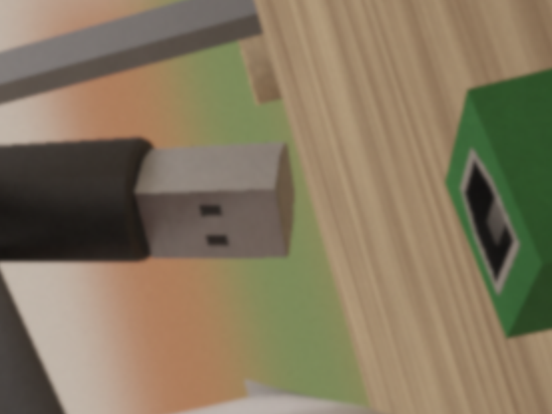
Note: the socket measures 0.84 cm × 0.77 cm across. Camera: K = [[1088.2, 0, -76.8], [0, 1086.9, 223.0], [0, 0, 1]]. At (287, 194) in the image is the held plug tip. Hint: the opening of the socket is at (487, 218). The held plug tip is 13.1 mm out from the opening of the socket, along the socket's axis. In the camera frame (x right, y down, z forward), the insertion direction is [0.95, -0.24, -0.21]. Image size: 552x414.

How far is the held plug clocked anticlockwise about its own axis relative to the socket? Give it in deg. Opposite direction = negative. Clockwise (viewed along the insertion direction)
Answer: 22

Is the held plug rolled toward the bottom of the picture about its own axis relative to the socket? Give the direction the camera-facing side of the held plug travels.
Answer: no
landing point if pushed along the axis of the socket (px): (449, 155)

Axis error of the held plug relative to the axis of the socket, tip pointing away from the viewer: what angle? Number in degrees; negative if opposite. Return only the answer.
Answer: -14
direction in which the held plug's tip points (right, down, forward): [0.89, -0.02, -0.45]

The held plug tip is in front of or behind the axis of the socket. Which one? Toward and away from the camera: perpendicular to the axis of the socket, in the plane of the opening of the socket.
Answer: behind

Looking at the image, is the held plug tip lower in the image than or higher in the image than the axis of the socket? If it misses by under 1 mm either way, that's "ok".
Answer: higher

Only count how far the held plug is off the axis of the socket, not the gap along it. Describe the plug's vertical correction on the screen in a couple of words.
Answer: Move it down

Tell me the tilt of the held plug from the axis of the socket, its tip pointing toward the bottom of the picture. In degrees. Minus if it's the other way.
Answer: 12

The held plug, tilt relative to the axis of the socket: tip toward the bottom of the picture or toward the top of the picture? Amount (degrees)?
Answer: down, 12°
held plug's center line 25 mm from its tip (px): (14, 203)
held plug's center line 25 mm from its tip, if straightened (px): (4, 261)
